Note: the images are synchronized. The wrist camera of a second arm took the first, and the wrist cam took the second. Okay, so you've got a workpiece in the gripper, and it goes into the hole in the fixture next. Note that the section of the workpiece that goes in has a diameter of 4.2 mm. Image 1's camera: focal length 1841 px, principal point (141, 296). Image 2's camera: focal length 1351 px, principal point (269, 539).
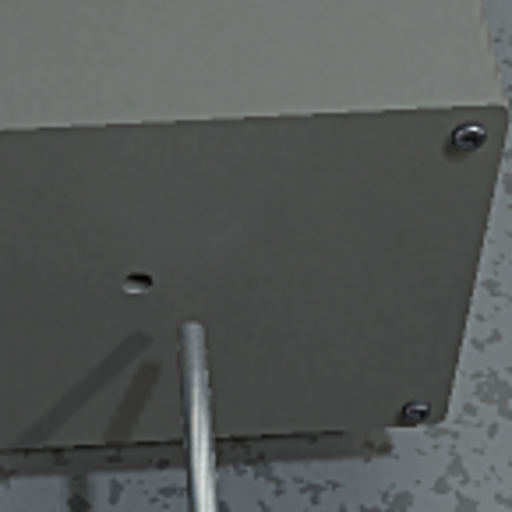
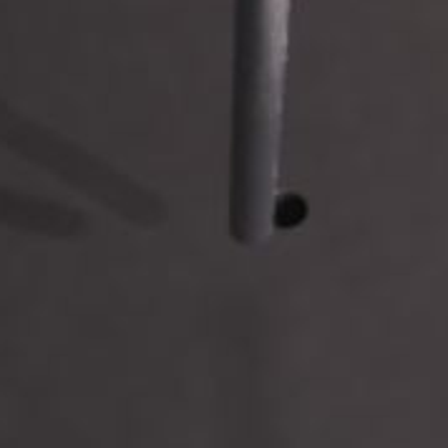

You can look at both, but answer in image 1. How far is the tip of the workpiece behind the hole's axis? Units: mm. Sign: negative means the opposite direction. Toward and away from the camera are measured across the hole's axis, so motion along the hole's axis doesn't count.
+3.7
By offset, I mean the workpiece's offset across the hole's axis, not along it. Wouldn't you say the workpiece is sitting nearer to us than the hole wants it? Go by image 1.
No
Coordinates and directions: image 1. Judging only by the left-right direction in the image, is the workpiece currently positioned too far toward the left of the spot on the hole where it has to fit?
No
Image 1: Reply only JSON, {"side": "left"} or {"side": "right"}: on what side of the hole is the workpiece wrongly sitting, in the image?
{"side": "right"}
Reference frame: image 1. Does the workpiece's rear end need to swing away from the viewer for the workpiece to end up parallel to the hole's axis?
yes
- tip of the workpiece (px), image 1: (190, 331)
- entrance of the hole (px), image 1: (137, 283)
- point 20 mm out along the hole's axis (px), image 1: (145, 391)
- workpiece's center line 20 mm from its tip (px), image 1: (198, 438)
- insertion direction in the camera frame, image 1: [-0.06, -0.78, 0.62]
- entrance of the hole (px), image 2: (285, 209)
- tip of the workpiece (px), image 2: (250, 227)
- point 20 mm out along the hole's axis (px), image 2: (286, 68)
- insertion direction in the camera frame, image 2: [0.00, 0.40, 0.92]
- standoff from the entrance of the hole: 7.1 mm
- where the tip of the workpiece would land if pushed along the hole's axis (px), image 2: (251, 270)
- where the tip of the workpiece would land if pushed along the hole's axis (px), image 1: (186, 294)
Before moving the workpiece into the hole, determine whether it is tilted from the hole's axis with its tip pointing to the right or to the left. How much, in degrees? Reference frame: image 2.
2.8° left
